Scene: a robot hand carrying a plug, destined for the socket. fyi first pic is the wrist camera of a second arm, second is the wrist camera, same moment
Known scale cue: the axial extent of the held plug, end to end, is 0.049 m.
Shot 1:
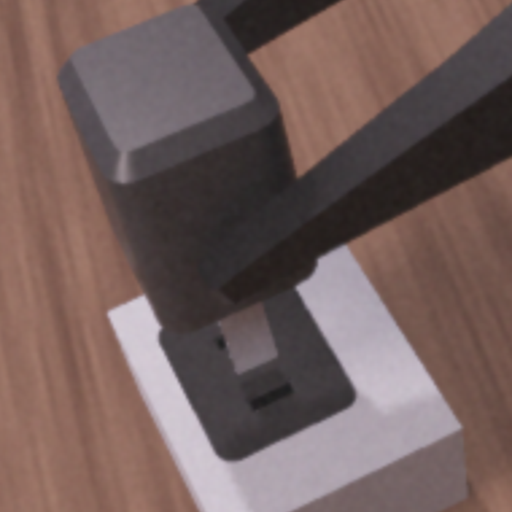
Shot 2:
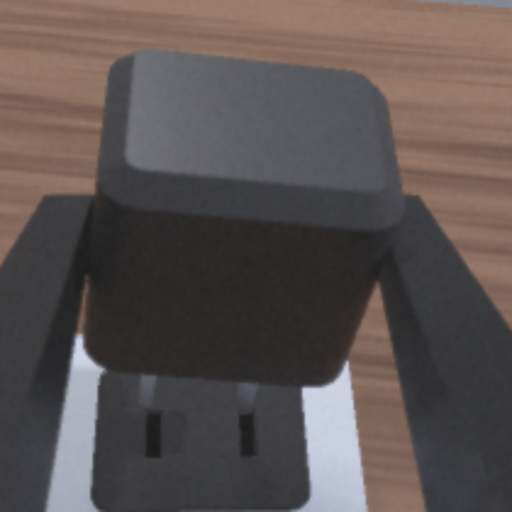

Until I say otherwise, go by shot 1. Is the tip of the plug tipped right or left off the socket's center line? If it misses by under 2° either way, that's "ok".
ok

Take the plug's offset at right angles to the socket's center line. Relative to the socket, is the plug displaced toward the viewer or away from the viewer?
Toward the viewer

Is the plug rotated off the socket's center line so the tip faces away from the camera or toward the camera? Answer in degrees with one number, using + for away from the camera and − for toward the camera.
-8

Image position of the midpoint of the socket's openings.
(254,364)

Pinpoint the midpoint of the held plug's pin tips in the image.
(241,335)

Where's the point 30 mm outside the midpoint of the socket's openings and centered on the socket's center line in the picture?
(220,240)

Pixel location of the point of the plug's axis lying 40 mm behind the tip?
(174,126)

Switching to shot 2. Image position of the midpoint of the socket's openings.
(200,433)

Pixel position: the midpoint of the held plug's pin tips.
(194,390)

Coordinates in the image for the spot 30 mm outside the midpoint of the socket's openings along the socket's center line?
(197,295)

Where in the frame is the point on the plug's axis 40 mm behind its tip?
(241,177)

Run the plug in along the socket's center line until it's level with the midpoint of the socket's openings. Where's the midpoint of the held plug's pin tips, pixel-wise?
(195,427)

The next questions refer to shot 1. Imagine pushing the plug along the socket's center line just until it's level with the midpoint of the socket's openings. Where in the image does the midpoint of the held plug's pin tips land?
(251,369)

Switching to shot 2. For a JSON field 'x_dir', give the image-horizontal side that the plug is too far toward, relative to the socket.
left

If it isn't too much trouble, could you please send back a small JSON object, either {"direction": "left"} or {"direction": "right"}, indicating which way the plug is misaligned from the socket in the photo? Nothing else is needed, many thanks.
{"direction": "left"}
